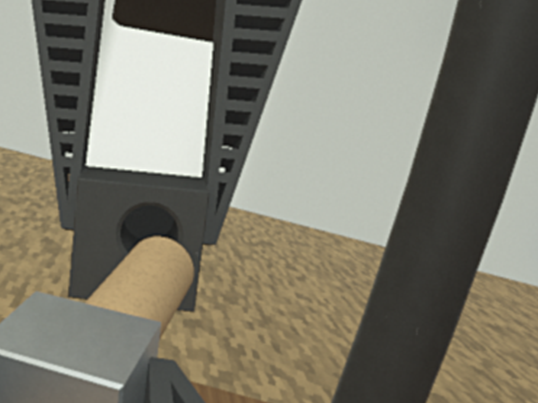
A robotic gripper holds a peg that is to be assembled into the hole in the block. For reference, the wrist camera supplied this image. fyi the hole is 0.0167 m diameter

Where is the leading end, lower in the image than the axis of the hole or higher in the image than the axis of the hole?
lower
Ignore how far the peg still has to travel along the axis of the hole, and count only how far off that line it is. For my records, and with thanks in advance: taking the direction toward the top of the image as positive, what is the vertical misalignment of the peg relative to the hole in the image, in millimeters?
-2.5 mm
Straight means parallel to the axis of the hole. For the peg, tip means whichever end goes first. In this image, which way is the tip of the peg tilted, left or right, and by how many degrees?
Right, 17 degrees
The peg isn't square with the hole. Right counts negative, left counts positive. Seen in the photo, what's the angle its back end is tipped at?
17°
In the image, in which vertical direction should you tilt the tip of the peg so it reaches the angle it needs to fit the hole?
Down
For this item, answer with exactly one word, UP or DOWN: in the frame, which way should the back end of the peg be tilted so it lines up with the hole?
UP
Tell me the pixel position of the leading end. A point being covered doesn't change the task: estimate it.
[160, 268]
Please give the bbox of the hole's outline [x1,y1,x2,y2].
[120, 206, 178, 263]
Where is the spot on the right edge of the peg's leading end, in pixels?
[193, 273]
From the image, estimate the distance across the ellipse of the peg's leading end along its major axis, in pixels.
67
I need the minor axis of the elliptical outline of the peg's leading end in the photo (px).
59
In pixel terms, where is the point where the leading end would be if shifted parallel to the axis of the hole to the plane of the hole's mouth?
[158, 243]
